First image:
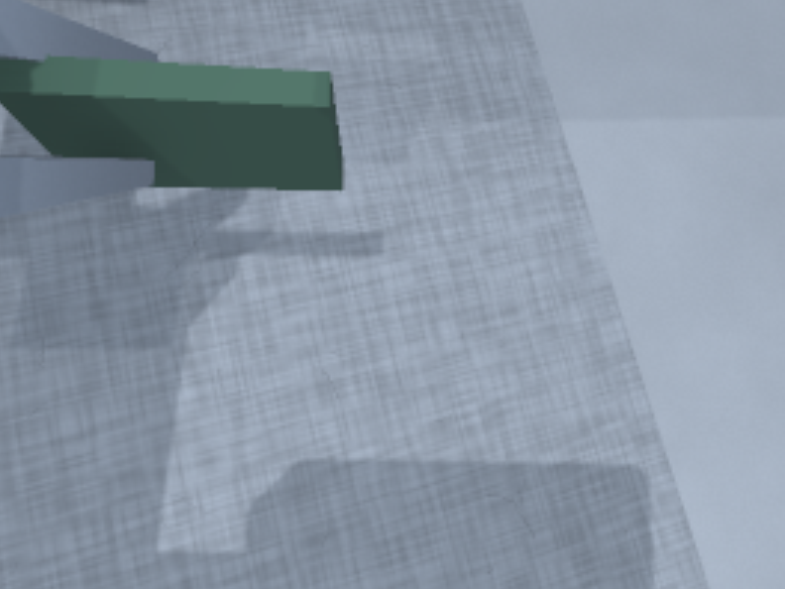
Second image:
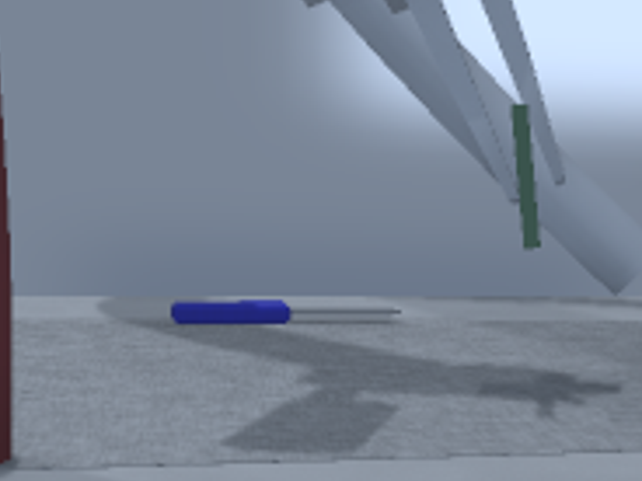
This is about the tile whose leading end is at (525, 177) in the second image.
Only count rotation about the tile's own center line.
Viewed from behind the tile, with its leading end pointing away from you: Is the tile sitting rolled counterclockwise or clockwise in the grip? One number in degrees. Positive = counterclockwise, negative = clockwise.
17
